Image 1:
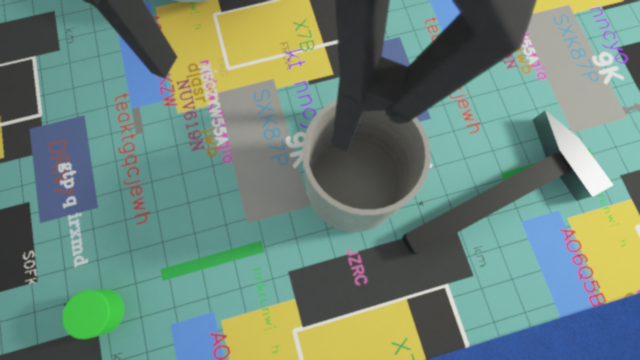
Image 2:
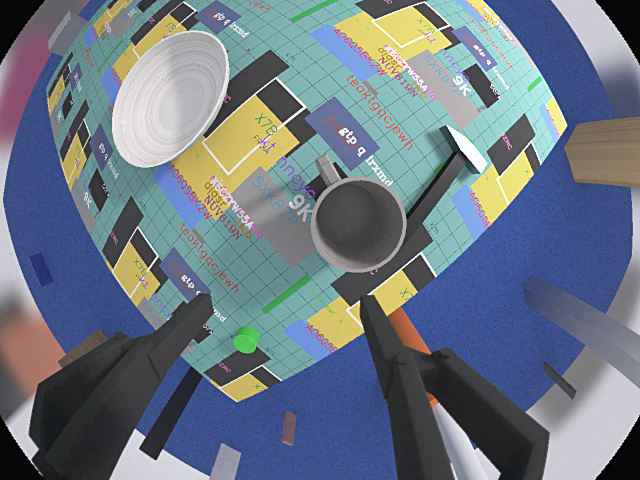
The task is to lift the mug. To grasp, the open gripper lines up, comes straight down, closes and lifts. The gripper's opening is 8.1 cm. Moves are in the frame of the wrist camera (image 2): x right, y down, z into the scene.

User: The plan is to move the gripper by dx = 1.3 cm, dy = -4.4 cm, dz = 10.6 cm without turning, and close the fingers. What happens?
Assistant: It's held firmly, and lifts cleanly.

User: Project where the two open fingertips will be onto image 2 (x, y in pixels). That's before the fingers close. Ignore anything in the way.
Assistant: [271, 231] and [354, 229]

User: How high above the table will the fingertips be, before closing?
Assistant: 6.3 cm
